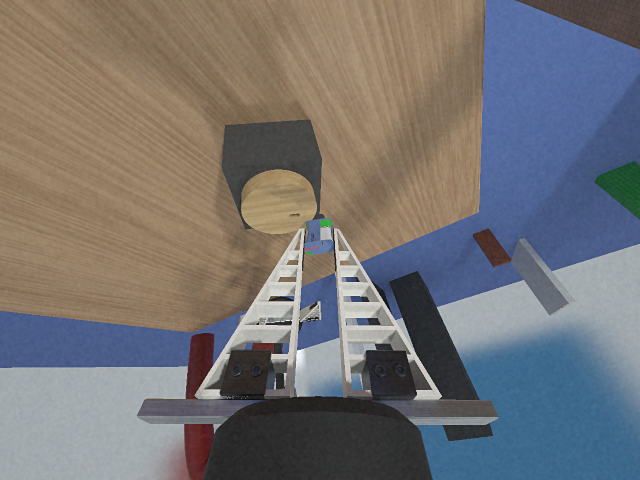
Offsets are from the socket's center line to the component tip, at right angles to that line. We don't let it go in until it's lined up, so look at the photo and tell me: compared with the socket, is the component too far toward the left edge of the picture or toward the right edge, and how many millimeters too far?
Toward the right edge, 20.6 mm

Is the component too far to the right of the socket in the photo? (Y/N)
Y

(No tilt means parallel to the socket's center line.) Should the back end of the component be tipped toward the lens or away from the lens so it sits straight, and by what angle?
Away from the lens, 15°

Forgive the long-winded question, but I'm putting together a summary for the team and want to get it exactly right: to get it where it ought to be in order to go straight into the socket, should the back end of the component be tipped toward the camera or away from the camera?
Away

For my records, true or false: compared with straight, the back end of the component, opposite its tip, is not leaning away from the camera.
True

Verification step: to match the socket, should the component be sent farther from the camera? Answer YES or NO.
YES

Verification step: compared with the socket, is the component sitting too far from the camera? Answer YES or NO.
NO

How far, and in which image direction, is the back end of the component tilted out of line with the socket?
9° to the left
